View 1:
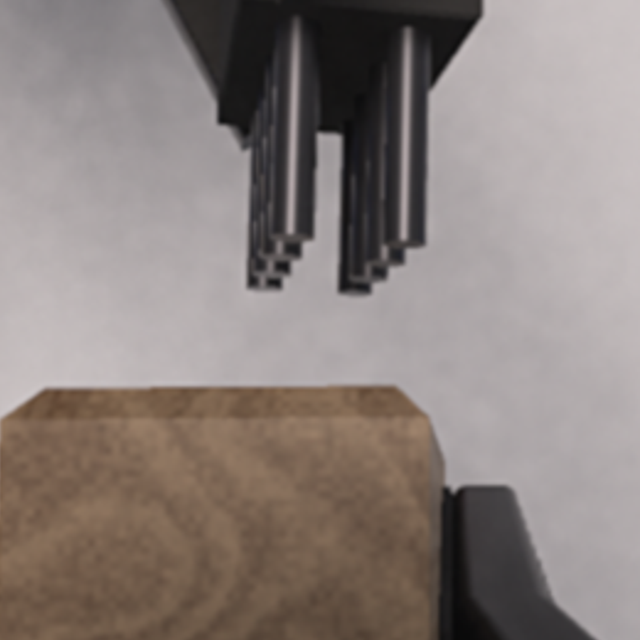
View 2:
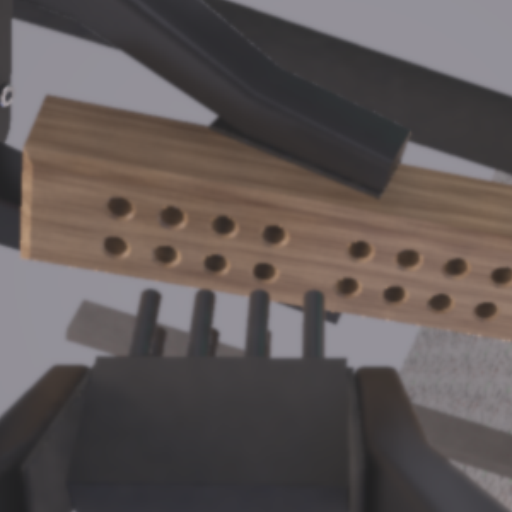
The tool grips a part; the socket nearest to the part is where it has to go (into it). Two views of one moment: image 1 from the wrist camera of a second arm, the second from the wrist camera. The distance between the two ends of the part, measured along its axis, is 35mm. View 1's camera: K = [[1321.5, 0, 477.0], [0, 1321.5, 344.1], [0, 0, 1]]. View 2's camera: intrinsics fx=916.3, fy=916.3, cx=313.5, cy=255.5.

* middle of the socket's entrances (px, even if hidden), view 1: (279, 414)
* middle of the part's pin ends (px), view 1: (327, 269)
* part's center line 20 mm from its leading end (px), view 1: (333, 26)
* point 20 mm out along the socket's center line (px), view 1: (281, 145)
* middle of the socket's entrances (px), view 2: (194, 242)
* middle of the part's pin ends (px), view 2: (234, 315)
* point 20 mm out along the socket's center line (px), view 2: (179, 333)
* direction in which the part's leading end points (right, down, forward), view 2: [0.01, -0.67, 0.74]
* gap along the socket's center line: 12.0 mm
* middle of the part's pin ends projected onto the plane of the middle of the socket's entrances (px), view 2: (239, 262)
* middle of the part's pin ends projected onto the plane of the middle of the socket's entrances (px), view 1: (326, 420)

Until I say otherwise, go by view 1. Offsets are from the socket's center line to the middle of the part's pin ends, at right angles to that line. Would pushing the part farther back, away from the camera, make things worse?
Yes

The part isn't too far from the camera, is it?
Yes, it is.

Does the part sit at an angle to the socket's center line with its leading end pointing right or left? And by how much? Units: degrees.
left, 1 degree

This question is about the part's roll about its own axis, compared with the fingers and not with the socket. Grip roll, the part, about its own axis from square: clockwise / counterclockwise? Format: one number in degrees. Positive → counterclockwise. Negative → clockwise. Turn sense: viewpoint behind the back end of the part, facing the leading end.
0

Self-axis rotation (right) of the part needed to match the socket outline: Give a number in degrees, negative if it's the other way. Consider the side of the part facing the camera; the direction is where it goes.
-13

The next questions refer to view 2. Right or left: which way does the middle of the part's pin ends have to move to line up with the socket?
left

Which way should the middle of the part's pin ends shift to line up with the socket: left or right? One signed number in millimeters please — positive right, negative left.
-7.6
